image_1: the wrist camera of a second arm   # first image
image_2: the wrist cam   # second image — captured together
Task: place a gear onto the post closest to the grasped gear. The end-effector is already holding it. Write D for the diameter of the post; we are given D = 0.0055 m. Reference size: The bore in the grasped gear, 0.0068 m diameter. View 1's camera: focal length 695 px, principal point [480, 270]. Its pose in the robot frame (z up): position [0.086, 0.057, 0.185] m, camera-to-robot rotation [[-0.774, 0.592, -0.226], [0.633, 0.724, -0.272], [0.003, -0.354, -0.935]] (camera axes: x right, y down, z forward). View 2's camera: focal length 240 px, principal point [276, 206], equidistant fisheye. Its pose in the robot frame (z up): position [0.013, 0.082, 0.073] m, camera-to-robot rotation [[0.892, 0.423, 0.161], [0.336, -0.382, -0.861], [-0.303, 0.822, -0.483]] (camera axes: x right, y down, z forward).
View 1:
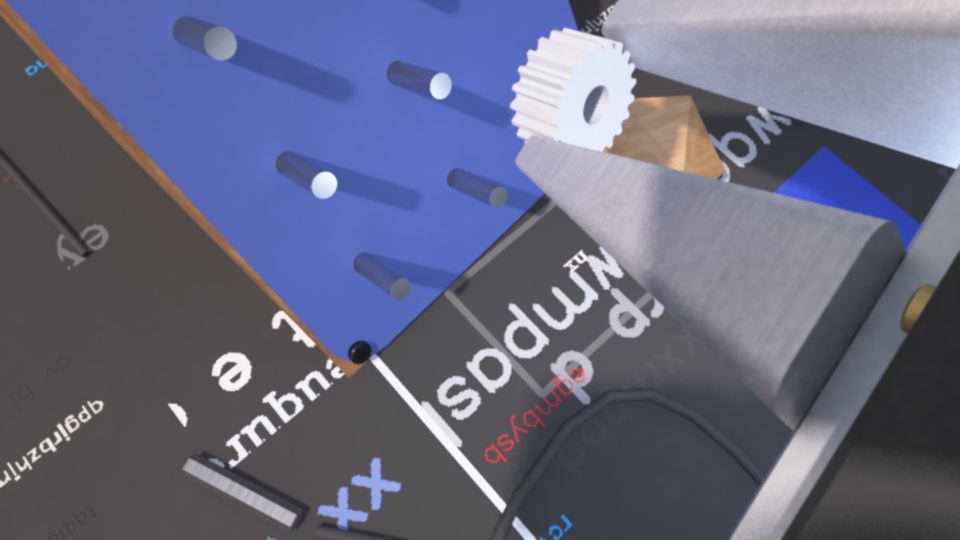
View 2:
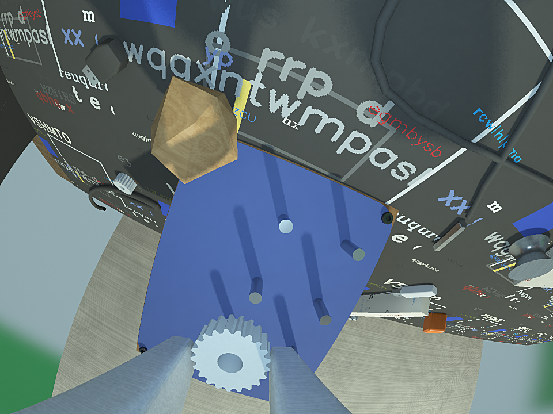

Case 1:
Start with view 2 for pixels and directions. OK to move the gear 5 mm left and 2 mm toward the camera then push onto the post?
No. That move goes the wrong way. Swing the gear's rear end 7 degrees away from the camera, pivoting on its leading end. Move the gear 5 mm right and 2 mm toward the camera. Then push it straight on.
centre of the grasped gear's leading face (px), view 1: [553, 90]
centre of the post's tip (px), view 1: [441, 86]
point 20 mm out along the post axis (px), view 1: [500, 103]
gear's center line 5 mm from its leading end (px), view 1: [574, 97]
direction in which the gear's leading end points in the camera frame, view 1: [-0.67, -0.41, 0.62]
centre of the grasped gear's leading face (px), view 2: [234, 345]
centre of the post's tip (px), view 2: [255, 298]
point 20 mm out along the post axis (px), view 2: [252, 323]
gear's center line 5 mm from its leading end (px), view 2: [232, 353]
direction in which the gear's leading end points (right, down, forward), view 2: [-0.05, 0.04, 1.00]
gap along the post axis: 32 mm
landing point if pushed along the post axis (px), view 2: [244, 299]
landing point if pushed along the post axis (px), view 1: [449, 64]
